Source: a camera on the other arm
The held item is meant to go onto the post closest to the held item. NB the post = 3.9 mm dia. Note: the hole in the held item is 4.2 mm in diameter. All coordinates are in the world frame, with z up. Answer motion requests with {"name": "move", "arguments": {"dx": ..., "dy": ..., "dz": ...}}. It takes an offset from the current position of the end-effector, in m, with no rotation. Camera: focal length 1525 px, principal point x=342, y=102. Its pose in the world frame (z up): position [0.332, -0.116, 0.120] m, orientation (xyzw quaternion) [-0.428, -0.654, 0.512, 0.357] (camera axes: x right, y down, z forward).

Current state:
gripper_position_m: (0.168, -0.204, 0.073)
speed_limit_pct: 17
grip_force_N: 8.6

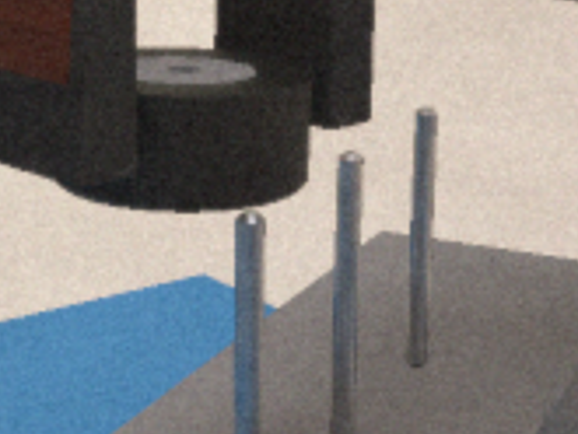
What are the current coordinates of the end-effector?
(0.168, -0.204, 0.073)

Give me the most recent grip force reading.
8.6 N
